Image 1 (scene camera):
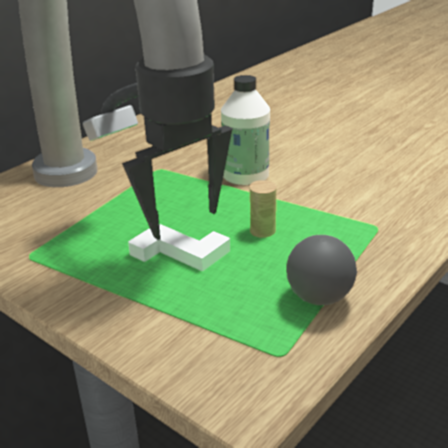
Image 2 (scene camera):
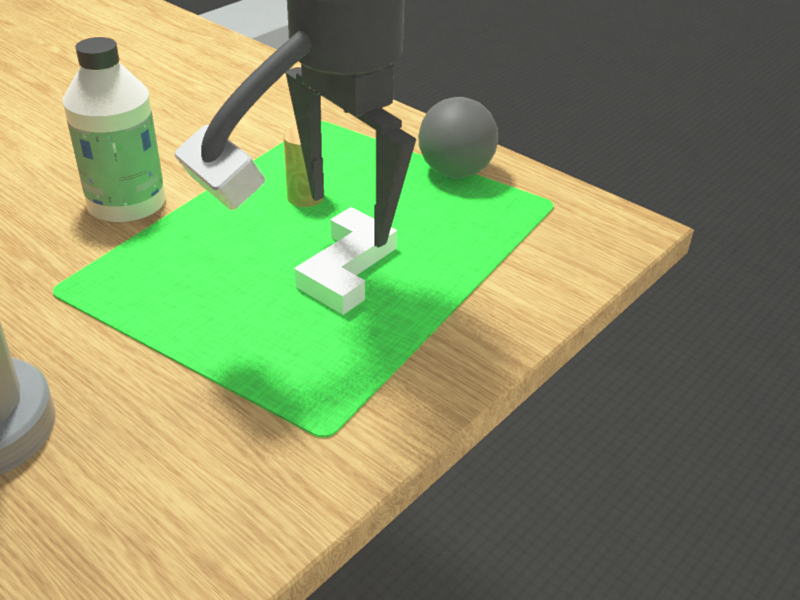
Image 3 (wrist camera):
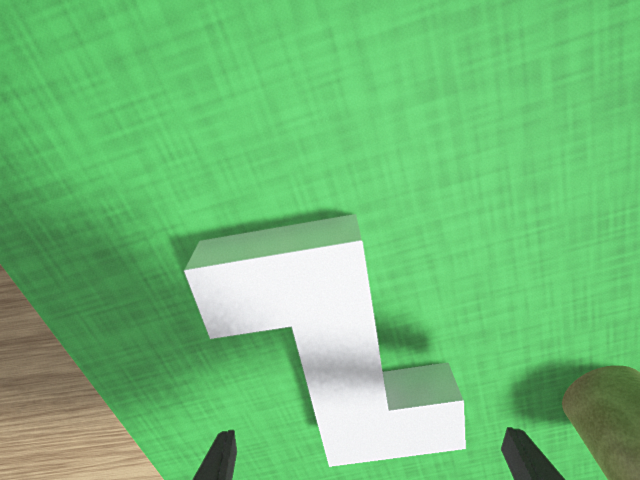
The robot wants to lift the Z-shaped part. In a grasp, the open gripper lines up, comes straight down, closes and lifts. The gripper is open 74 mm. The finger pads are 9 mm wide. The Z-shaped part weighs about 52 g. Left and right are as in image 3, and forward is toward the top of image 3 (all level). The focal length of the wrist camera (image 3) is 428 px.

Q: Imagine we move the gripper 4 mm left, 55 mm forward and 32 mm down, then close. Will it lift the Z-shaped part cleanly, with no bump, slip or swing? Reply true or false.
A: false
